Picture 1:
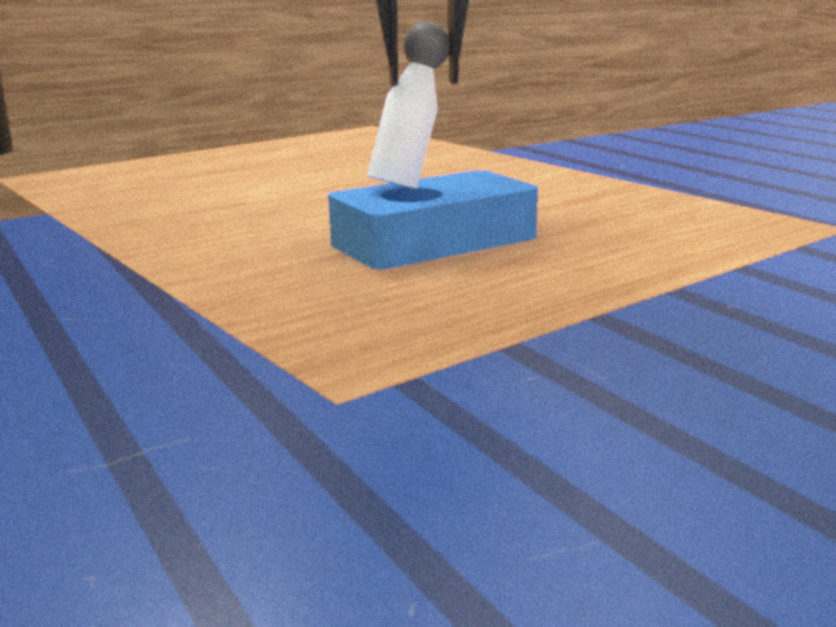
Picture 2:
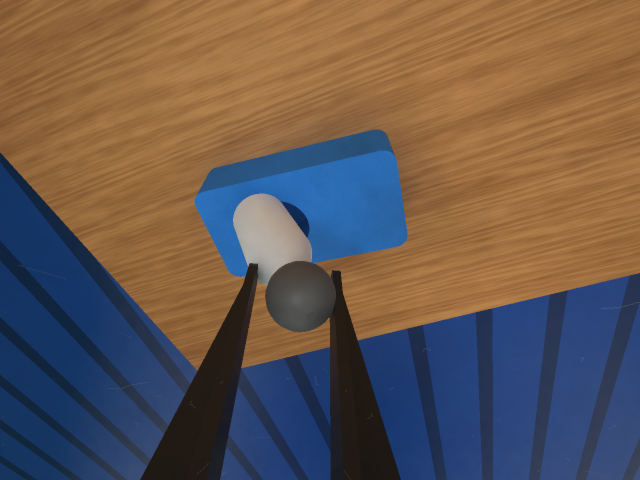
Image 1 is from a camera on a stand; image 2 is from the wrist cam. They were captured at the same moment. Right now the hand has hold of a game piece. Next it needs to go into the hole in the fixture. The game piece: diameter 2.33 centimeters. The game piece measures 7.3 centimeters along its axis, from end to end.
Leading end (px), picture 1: (391, 183)
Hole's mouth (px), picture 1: (411, 194)
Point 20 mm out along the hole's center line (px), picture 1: (410, 150)
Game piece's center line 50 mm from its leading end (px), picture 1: (419, 74)
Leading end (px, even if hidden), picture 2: (260, 218)
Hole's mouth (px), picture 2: (278, 228)
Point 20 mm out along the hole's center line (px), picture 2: (273, 255)
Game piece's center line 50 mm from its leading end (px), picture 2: (289, 275)
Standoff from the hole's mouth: 4 mm
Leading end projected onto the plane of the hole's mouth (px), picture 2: (261, 213)
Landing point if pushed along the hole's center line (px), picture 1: (392, 192)

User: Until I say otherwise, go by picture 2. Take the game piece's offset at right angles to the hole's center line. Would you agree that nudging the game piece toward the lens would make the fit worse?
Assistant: Yes

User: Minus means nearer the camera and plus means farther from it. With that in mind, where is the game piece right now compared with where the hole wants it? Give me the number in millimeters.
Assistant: -6 mm

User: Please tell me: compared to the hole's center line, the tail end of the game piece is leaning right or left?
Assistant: Right

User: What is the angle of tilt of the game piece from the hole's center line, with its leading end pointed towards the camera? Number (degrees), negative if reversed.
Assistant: -14.1

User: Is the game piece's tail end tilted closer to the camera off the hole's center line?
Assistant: Yes

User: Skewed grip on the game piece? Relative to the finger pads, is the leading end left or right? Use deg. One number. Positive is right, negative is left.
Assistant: -18.1
